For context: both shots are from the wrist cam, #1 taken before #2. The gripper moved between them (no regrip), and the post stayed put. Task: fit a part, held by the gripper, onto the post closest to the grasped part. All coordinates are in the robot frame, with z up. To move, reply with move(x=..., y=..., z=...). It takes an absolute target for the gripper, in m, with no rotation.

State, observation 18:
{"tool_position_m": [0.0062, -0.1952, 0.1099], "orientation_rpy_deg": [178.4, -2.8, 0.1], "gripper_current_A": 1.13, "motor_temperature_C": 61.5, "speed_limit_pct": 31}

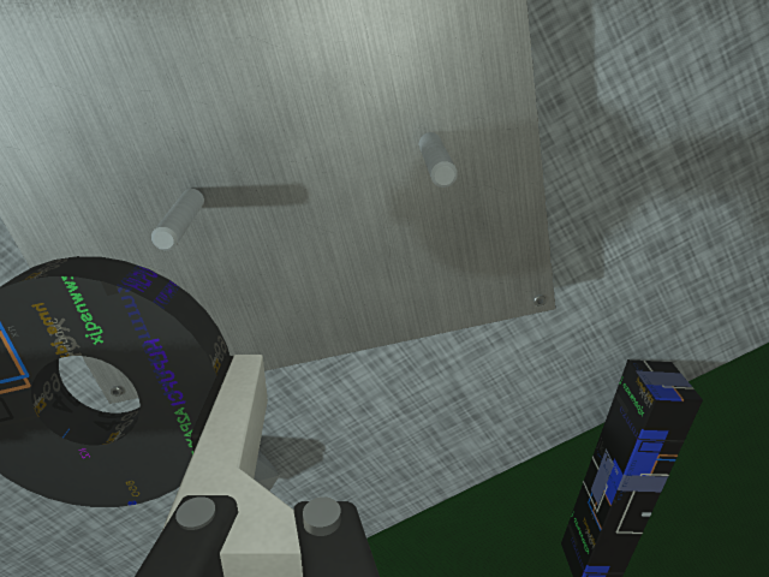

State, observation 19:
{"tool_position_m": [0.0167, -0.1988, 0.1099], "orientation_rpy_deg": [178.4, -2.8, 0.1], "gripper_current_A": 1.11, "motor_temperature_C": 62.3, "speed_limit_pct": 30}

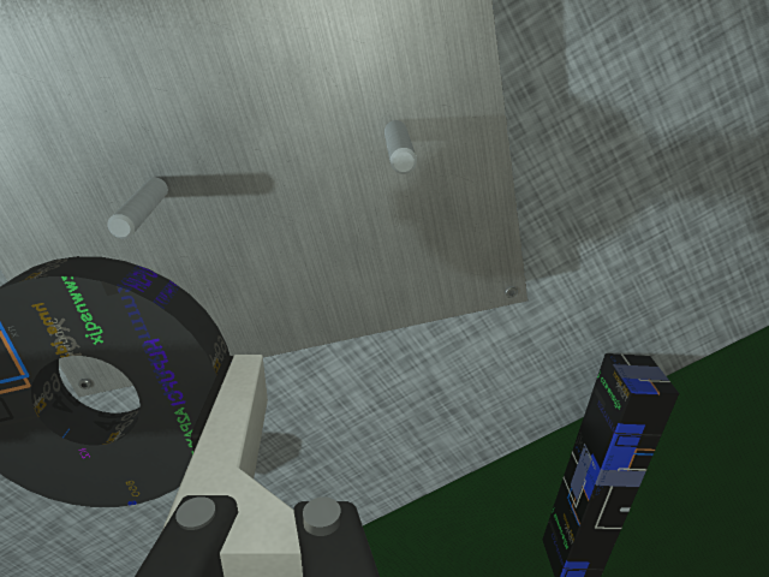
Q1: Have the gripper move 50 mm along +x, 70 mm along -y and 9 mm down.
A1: move(x=0.0667, y=-0.2688, z=0.1009)

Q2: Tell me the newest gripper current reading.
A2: 1.11 A

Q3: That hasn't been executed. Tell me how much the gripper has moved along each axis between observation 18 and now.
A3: [0.0105, -0.0036, 0.0000]
